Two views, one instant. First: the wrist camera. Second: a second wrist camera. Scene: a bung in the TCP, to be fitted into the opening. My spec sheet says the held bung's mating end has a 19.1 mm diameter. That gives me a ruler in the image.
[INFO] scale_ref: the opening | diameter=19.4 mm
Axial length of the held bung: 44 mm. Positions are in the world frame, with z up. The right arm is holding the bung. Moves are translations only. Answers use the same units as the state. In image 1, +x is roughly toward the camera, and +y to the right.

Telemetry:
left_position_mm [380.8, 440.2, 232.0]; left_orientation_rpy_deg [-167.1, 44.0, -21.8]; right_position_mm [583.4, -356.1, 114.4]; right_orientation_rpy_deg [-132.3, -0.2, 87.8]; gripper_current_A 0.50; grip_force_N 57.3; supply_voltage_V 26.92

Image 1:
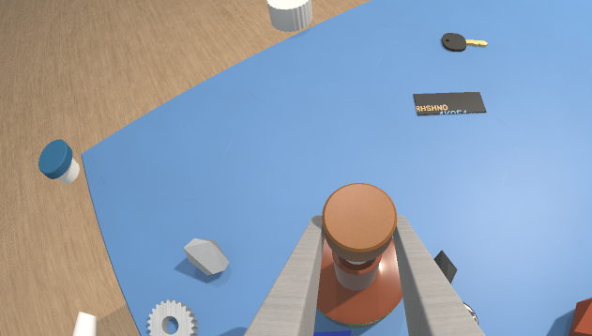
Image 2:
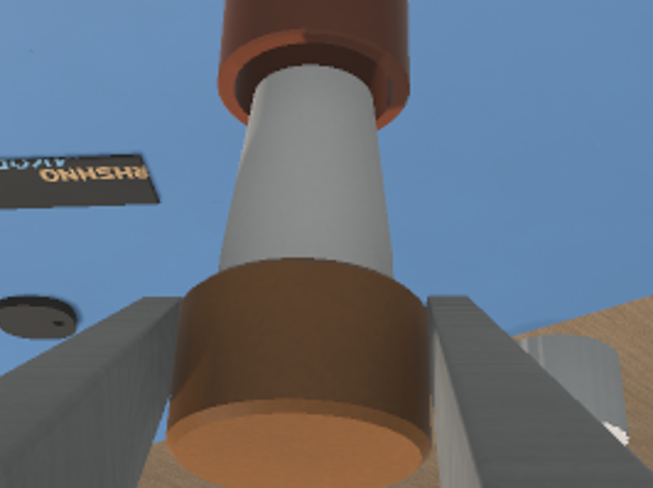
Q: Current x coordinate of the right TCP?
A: 583.4 mm
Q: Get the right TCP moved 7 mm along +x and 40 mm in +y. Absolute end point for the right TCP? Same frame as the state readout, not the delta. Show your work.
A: Now at [583.4, -356.1, 114.4]
Move by [7.0, 40.0, 0.0]
x: 583.4 + 7.0 = 590.4
y: -356.1 + 40.0 = -316.1
z: 114.4 + 0.0 = 114.4
So: [590.4, -316.1, 114.4]
